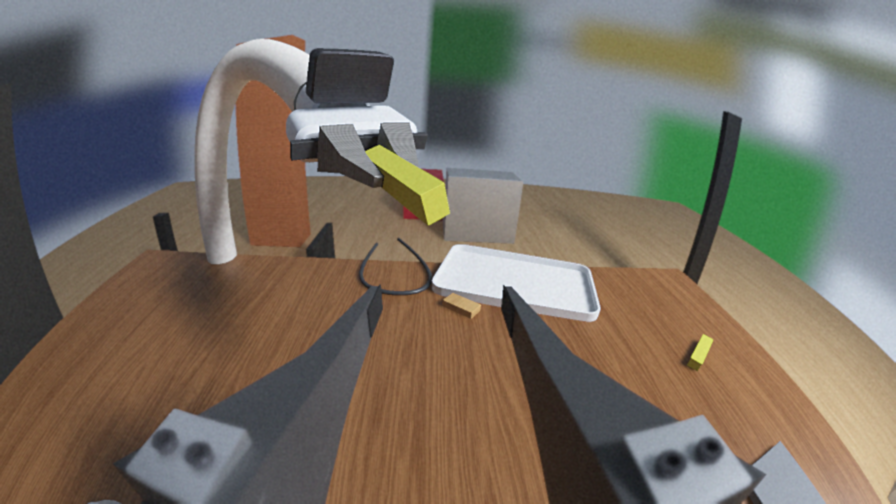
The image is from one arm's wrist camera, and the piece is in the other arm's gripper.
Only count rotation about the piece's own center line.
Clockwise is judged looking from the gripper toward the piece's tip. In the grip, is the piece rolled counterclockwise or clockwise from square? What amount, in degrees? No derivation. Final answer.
20.6° clockwise
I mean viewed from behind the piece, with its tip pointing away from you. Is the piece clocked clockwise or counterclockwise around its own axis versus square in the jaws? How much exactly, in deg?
20.6° clockwise
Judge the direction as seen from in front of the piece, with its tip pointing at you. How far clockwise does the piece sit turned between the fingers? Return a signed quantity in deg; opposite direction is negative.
-20.6
